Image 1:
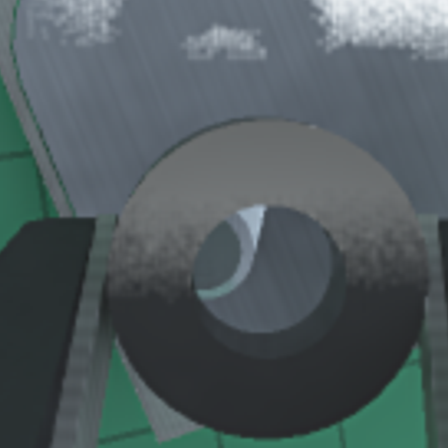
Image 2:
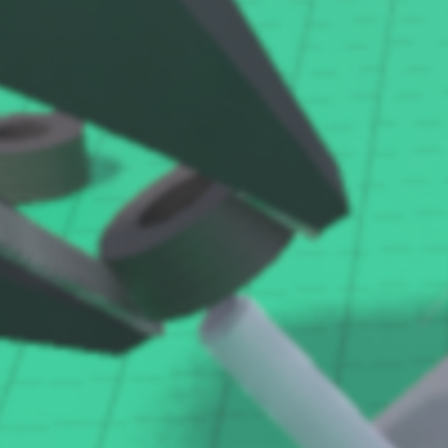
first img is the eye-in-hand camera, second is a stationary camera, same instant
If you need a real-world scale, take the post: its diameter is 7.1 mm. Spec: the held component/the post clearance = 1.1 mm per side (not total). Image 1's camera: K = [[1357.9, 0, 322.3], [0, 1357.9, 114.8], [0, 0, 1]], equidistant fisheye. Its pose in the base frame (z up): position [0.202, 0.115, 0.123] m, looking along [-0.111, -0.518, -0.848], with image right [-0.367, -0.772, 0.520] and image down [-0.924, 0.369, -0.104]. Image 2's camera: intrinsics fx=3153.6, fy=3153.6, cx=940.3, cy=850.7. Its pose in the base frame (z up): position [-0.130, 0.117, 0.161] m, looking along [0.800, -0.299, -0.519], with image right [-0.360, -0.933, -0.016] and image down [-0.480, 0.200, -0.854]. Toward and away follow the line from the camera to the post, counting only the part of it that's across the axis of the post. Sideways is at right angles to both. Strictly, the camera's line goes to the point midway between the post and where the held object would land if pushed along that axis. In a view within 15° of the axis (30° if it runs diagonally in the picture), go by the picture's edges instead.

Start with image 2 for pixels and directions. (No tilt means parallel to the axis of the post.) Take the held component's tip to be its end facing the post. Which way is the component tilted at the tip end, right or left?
Left
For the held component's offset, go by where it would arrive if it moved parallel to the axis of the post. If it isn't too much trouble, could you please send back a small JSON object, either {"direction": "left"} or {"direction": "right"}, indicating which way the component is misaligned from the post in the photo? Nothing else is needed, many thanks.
{"direction": "right"}
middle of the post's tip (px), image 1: [201, 251]
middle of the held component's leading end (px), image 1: [261, 263]
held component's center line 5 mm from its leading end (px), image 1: [266, 274]
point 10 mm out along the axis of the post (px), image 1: [187, 287]
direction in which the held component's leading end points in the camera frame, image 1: [-0.10, -0.03, 0.99]
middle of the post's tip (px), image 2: [218, 314]
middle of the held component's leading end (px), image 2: [223, 266]
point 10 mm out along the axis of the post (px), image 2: [151, 246]
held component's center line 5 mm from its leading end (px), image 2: [195, 226]
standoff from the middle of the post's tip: 4.1 mm
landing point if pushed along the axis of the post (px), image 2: [249, 293]
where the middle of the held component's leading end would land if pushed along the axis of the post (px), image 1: [264, 250]
